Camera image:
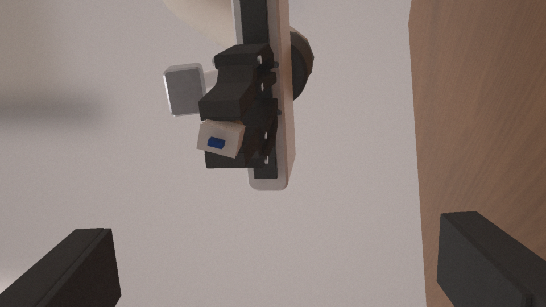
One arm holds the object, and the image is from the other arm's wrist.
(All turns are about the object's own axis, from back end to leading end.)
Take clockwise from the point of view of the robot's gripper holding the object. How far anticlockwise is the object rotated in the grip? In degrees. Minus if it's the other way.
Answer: 16
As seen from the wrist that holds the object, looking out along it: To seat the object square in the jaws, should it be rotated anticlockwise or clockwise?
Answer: clockwise
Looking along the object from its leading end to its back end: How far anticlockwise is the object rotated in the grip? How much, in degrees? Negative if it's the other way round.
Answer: -16
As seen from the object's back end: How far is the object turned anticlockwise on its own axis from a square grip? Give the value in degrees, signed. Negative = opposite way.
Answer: 16
